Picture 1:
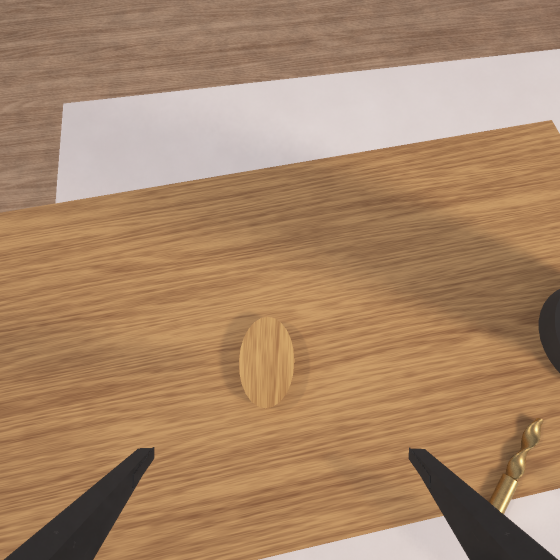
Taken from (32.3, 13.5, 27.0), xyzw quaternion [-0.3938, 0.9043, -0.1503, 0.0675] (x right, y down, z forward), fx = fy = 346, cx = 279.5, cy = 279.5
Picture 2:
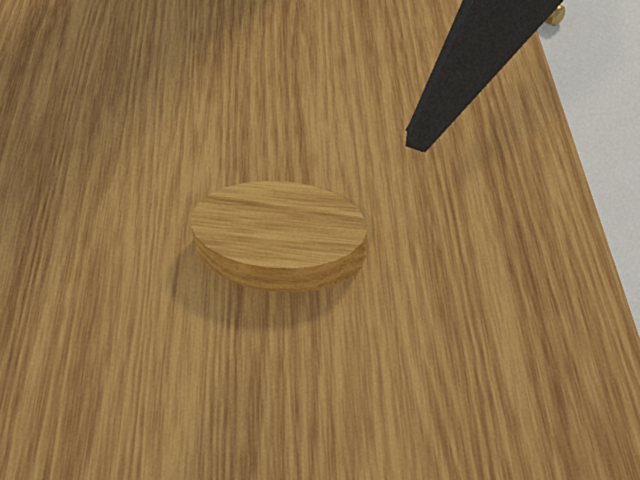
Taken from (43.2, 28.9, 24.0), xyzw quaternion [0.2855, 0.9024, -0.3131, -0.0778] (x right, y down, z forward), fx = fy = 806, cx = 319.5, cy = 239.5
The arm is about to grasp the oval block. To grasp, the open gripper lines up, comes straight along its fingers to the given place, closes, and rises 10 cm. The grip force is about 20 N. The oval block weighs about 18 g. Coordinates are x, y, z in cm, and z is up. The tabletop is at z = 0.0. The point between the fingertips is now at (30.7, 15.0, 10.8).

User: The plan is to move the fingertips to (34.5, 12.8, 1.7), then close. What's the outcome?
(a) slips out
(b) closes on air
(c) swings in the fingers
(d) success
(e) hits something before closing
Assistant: b
